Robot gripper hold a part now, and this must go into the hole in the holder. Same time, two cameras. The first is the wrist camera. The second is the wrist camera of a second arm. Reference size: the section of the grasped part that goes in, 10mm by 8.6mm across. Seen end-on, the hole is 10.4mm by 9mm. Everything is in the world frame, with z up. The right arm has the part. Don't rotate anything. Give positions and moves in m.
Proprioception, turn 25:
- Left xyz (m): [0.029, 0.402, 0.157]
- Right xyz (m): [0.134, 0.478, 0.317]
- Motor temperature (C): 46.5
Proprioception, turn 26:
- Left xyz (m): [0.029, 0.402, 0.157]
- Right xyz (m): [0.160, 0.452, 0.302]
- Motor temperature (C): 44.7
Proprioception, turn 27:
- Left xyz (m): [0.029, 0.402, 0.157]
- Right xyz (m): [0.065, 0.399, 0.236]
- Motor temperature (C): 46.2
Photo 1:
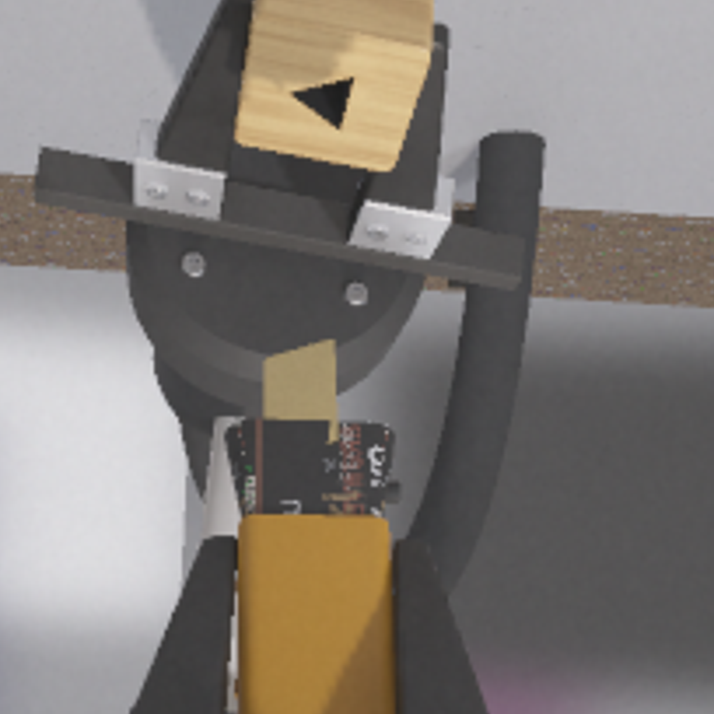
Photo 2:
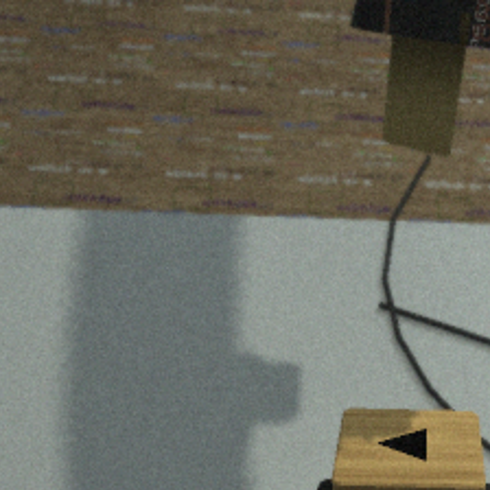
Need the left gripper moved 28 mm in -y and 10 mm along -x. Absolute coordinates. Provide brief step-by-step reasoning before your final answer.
Now at [0.029, 0.402, 0.157]
Move by [-0.010, -0.028, 0.000]
x: 0.029 - 0.010 = 0.019
y: 0.402 - 0.028 = 0.374
z: 0.157 + 0.000 = 0.157
Final answer: [0.019, 0.374, 0.157]
